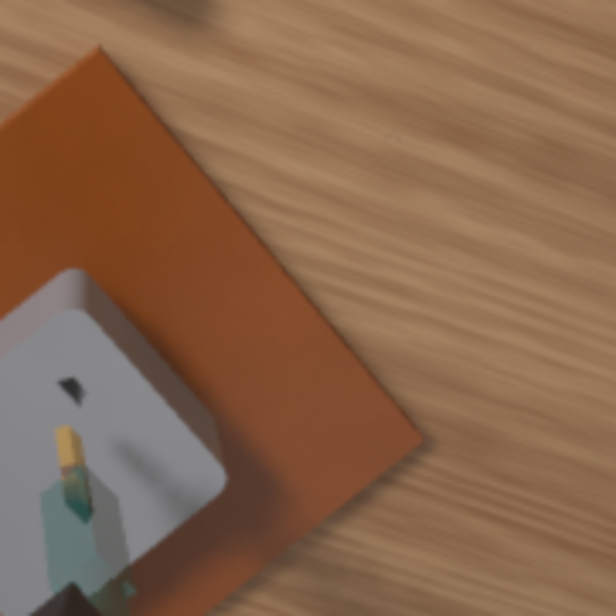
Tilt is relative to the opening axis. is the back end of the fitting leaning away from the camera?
yes

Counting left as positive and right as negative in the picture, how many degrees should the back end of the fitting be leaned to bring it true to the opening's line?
7°

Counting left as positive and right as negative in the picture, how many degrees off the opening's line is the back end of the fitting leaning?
-7°

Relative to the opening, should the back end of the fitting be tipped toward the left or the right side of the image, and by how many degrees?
Toward the left side, 7 degrees

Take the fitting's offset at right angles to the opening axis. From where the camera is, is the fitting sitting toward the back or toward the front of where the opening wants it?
back

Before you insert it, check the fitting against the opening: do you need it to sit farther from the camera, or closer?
Closer
